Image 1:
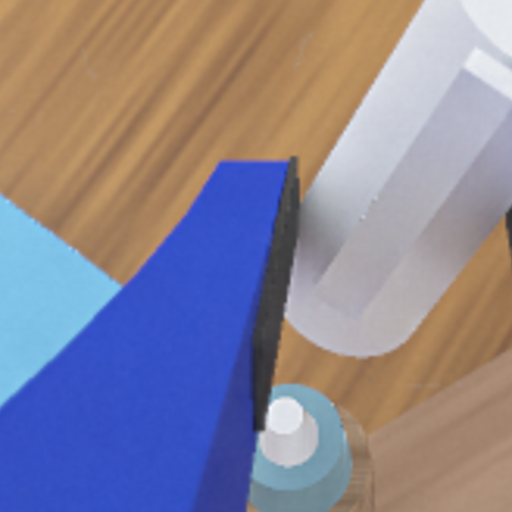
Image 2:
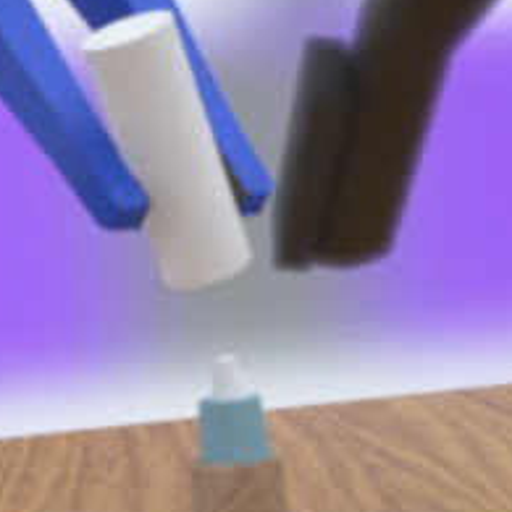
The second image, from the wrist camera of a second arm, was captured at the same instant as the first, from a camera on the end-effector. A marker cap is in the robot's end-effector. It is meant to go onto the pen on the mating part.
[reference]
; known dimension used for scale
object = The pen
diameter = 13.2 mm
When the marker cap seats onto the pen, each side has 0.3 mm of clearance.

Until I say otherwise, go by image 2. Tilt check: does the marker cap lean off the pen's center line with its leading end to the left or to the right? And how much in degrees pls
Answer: right, 12°

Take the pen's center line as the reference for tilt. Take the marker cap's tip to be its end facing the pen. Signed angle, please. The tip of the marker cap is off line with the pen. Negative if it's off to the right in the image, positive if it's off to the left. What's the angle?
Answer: -12°

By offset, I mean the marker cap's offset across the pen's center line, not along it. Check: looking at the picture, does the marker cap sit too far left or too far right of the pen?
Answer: Too far left

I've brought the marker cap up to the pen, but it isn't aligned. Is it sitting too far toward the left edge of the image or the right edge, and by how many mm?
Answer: The left edge, 1.2 mm

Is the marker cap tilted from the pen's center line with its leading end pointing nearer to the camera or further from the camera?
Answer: further

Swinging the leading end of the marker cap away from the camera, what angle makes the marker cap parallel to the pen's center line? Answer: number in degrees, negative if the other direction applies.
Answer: -22

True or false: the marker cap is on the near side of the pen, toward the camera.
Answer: True
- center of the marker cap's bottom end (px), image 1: x=345, y=285
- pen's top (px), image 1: x=284, y=415
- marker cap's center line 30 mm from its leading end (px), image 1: x=467, y=110
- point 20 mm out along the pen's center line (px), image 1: x=271, y=353
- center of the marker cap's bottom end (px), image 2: x=208, y=267
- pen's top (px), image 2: x=224, y=358
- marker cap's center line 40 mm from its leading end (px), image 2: x=137, y=62
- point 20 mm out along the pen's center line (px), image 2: x=213, y=253
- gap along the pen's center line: 17.8 mm
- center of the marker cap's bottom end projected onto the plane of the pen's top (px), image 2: x=218, y=365
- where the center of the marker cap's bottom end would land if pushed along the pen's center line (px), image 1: x=351, y=345
